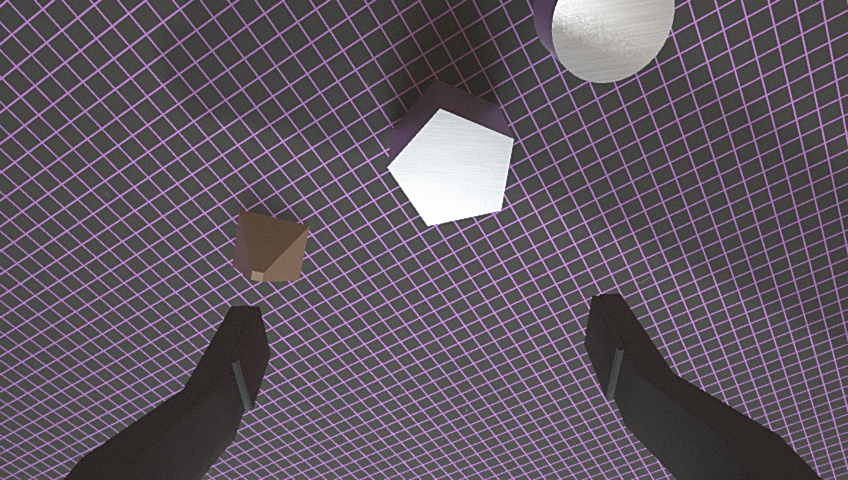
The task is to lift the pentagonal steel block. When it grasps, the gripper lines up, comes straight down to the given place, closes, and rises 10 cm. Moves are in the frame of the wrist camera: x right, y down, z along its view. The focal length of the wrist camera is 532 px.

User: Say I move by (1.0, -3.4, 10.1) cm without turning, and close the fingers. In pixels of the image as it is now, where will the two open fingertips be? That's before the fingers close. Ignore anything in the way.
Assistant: (353, 218) and (541, 212)

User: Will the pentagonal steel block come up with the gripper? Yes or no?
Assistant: No
